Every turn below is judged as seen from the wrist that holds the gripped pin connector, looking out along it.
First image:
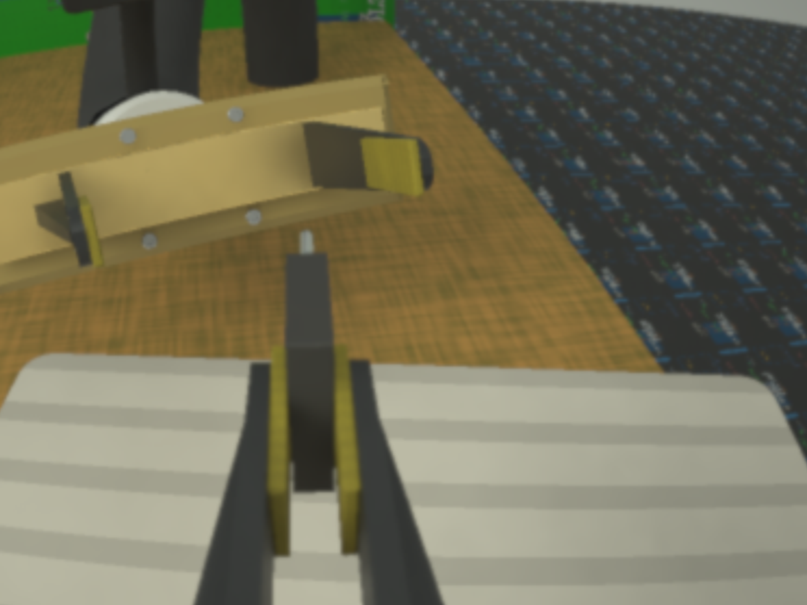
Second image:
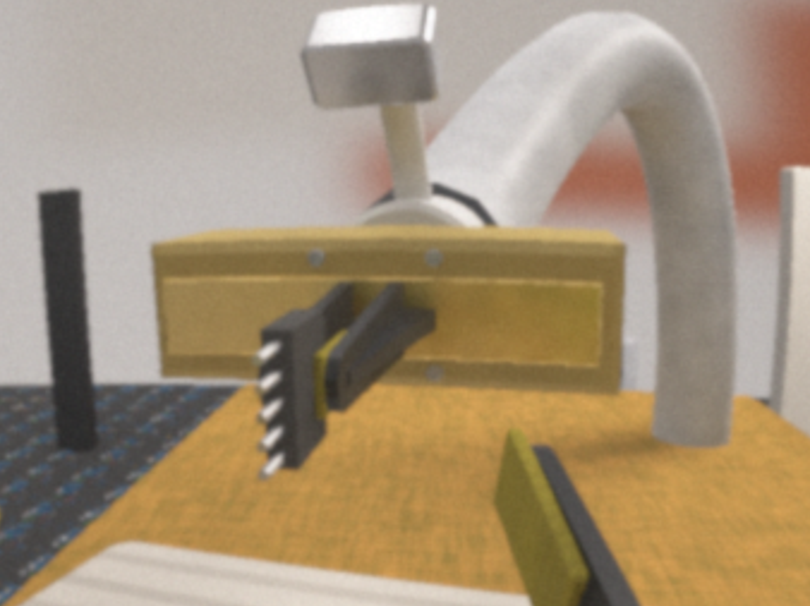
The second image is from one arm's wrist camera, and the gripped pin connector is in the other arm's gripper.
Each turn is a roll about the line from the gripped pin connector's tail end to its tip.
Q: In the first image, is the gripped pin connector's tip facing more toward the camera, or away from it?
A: away
